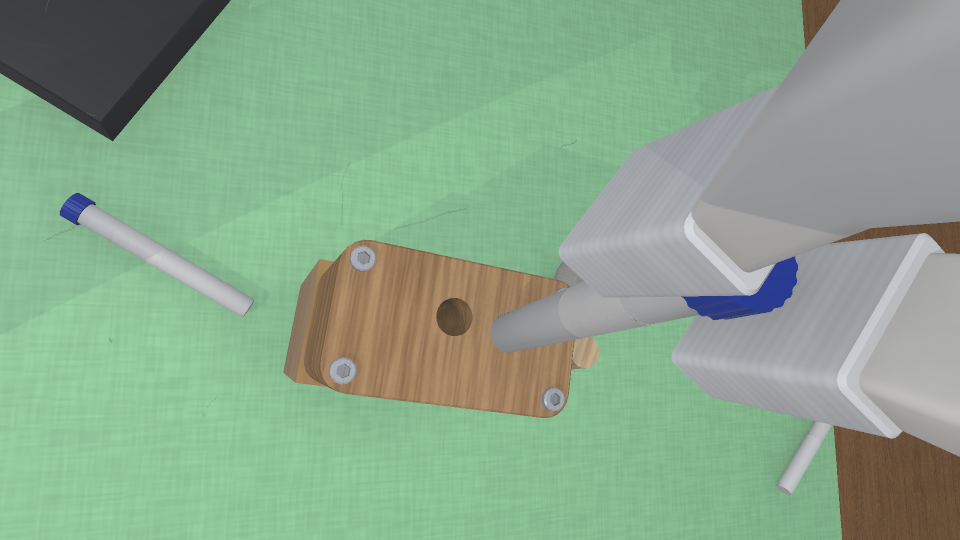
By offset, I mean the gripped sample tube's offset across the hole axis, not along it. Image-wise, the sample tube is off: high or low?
Low

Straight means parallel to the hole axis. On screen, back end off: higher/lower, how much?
Higher, 5°

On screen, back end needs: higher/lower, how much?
Lower, 5°

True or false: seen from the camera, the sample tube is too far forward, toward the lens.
False

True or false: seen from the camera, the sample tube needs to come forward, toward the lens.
True

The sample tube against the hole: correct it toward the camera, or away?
toward the camera

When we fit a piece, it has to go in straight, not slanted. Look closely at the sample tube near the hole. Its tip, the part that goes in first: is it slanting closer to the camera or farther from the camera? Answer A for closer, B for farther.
B
